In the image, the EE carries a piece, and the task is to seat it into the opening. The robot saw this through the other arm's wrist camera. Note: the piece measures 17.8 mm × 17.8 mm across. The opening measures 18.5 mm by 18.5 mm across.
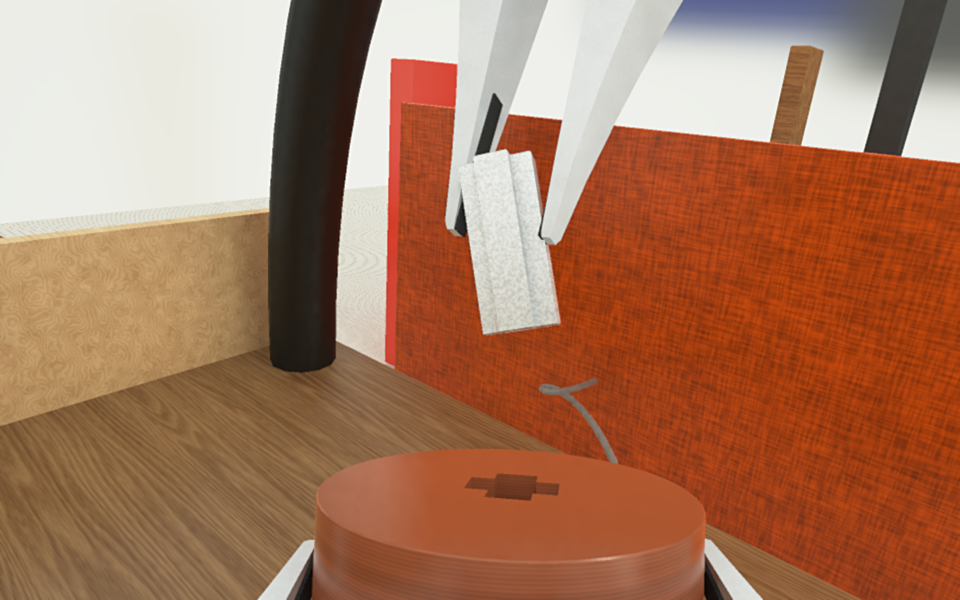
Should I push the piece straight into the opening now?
Not yet. Swing the piece's back end 10 deg to the right, pivoting on its leading end. Twist it 3 deg anticlockwise, as seen from its back end. Move the piece 1 mm to the left and 23 mm toward the viewer. Then guide it straight in.
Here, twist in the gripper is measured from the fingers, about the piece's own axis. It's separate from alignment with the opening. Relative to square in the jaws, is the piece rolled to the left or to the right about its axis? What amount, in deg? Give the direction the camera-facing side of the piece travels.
15 deg right
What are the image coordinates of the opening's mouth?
[512, 485]
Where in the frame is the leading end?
[522, 330]
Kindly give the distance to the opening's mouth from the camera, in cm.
12.9 cm
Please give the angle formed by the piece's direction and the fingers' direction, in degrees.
25
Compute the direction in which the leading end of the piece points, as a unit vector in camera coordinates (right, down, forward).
[0.15, 0.99, -0.07]
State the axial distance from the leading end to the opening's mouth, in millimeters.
31
